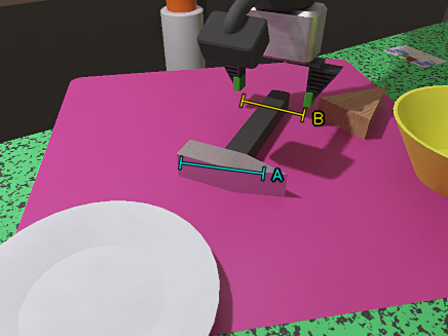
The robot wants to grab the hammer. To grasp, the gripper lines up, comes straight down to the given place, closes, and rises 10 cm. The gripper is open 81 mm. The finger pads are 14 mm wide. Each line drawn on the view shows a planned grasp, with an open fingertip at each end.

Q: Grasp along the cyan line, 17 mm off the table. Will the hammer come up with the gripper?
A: No
